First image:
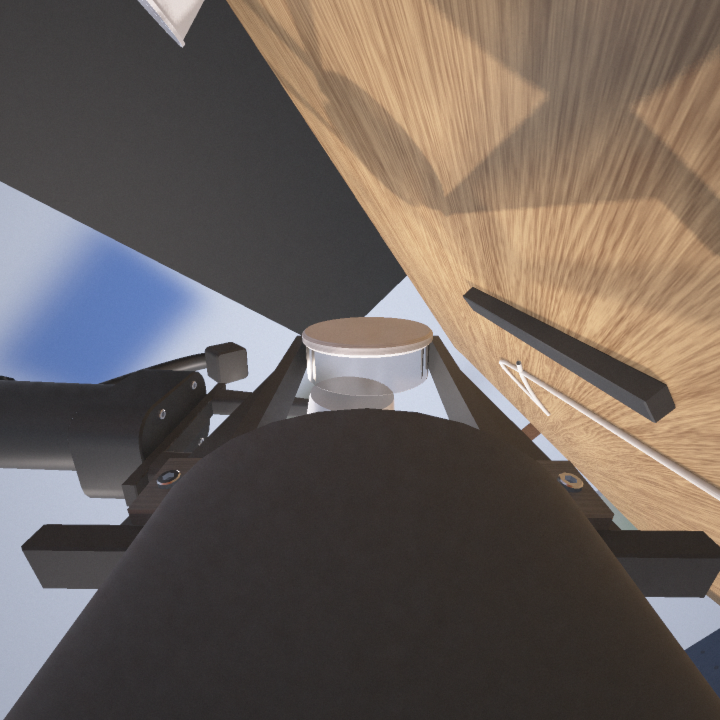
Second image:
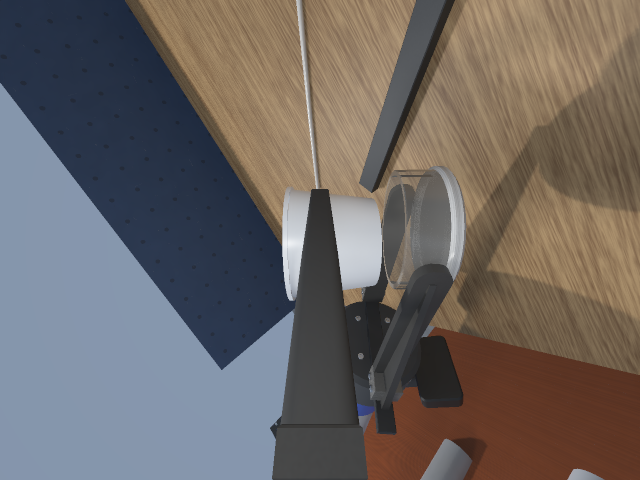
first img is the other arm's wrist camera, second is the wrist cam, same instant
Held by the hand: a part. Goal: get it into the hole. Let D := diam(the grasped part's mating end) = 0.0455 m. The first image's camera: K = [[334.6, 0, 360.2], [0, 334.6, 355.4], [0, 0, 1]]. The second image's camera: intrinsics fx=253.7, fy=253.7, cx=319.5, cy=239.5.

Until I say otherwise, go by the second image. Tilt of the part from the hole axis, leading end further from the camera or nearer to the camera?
further
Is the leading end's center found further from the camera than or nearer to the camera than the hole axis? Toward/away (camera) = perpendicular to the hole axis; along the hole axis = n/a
nearer
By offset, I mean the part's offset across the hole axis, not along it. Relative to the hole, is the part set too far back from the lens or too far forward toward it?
Too far forward toward the lens, 6 mm.
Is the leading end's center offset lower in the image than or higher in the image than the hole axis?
lower
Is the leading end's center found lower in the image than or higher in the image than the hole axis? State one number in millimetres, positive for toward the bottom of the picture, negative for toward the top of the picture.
6
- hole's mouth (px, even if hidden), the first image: (367, 372)
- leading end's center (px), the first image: (352, 392)
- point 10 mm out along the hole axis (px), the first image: (367, 389)
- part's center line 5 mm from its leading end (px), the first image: (351, 401)
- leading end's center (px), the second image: (371, 241)
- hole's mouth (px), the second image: (391, 230)
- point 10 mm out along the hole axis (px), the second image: (373, 230)
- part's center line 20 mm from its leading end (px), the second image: (333, 242)
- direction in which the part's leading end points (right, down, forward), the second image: [1.00, -0.02, 0.00]
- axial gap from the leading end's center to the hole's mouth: 12 mm
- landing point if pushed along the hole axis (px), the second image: (393, 241)
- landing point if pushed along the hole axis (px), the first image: (351, 372)
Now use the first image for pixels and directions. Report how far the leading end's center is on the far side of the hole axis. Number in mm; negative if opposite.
-1
